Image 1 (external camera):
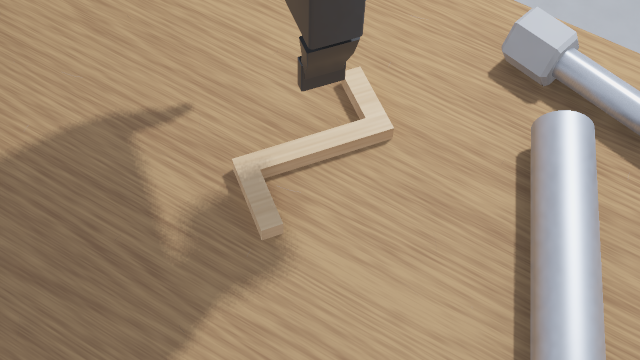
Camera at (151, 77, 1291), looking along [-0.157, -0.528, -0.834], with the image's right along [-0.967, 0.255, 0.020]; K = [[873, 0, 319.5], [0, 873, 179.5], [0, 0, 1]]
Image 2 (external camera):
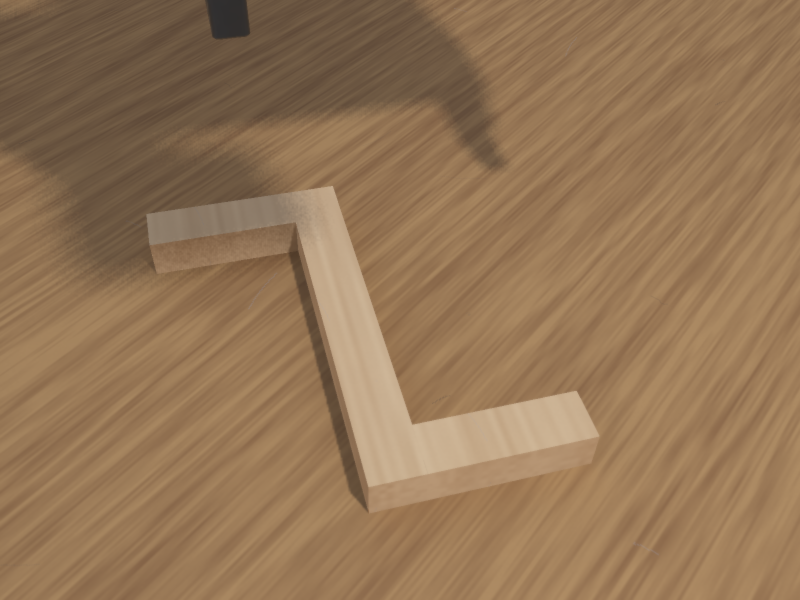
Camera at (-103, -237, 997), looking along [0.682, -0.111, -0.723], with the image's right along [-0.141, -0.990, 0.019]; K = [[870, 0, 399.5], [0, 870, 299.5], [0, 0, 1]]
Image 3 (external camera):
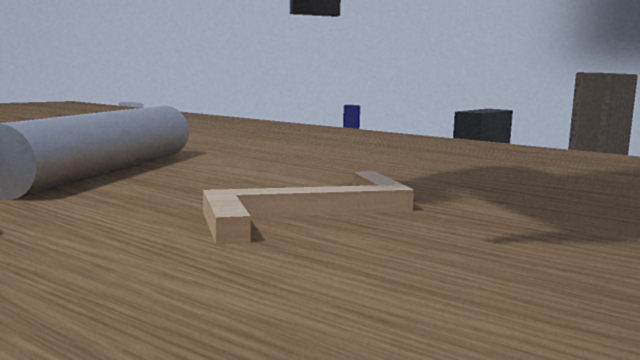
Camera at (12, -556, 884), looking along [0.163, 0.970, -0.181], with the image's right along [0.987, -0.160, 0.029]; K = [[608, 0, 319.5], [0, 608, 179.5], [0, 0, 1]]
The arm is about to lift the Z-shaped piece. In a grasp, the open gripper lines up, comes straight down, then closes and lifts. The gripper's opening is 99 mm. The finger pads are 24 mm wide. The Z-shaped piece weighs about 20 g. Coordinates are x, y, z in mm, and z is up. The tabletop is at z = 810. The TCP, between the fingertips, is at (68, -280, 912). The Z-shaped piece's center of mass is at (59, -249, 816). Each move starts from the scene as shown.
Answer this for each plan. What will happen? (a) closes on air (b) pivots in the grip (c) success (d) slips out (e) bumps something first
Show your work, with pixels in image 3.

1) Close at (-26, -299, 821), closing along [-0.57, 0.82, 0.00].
Open fingertips: (78, 196) and (192, 242)
Their height above the table: 11 mm
Way in: clear.
Between the pads: nothing. They close 14 mm to the side of it.
Answer: a

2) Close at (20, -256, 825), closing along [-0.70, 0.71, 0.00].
Open fingertips: (169, 174) and (315, 201)
Their height above the table: 15 mm
Way in: clear.
Between the pads: nothing. They close 3 mm short of it.
Answer: a

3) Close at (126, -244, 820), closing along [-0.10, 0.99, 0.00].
Open fingertips: (395, 175) and (476, 212)
Their height above the table: 10 mm
Way in: a finger hits the Z-shaped piece at (374, 171).
Answer: e

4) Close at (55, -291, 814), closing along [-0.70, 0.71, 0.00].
Open fingertips: (235, 207) and (411, 245)
Their height above the table: 4 mm
Way in: a finger hits the Z-shaped piece at (251, 189).
Answer: e

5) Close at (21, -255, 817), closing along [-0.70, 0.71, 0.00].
Open fingertips: (171, 188) and (315, 218)
Their height above the table: 7 mm
Way in: clear.
The fingers overlap it by 5 mm from their tips.
Width at the pads: 32 mm
Once gripped, the pads press on it about 20° from head-on.
Weight: about 20 g
Center of mass: (310, 200), 41 mm horizontally from the middle of where it's gripped
The pads can hold that.
Answer: c

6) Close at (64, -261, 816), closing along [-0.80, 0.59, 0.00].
Open fingertips: (241, 194) and (417, 219)
Their height above the table: 6 mm
Way in: clear.
The fingers overlap it by 6 mm from their tips.
Width at the pads: 35 mm
Once gripped, the pads press on it head-on.
Weight: about 20 g
Center of mass: (310, 200), 9 mm horizontally from the middle of where it's gripped
The pads can hold that.
Answer: c

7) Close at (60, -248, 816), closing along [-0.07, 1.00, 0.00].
Open fingertips: (294, 182) and (336, 223)
Their height above the table: 6 mm
Way in: clear.
The fingers overlap it by 6 mm from their tips.
Width at the pads: 14 mm
Once gripped, the pads press on it head-on.
Weight: about 20 g
Center of mass: (310, 200), 1 mm horizontally from the middle of where it's gripped
The pads can hold that.
Answer: c

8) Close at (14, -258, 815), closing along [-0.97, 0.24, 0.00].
Open fingertips: (125, 203) and (321, 212)
Their height above the table: 5 mm
Way in: clear.
The fingers overlap it by 7 mm from their tips.
Width at the pads: 35 mm
Once gripped, the pads press on it about 15° from head-on.
Weight: about 20 g
Center of mass: (310, 200), 39 mm horizontally from the middle of where it's gripped
The pads can hold that.
Answer: c
